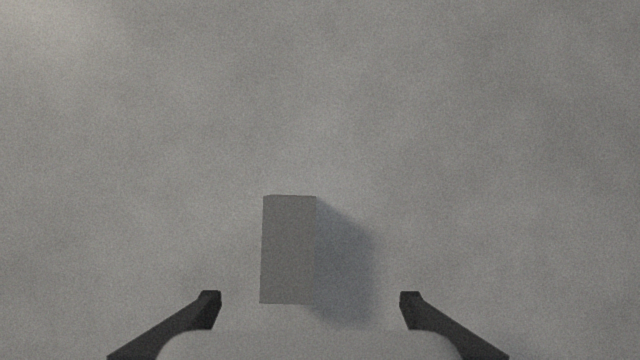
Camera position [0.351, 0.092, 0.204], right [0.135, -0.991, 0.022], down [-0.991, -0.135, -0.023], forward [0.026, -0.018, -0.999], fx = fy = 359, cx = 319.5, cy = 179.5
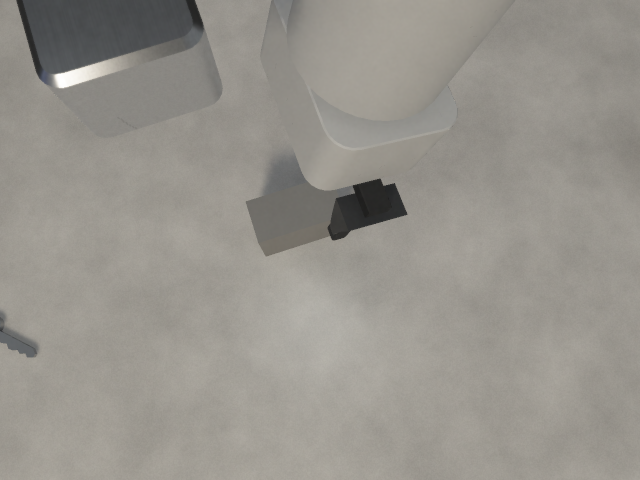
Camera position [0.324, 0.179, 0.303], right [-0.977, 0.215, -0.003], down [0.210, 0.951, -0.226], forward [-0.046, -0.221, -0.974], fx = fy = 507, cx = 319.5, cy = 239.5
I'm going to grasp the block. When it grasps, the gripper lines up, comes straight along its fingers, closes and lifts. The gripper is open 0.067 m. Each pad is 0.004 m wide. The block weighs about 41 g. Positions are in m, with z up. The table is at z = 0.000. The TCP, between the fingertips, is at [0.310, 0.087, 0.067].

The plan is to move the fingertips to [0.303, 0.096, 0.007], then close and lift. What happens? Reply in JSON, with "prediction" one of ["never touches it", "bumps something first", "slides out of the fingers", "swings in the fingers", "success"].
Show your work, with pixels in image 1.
Open fingertips: [230, 275] and [354, 275]
Their height above the table: 0.007 m
Way in: clear.
The fingers overlap it by 0.031 m from their tips.
Width at the pads: 0.023 m
Once gripped, the pads press on it head-on.
Weight: about 41 g
Center of mass: [290, 243]
The pads can hold that.
Answer: {"prediction": "success"}
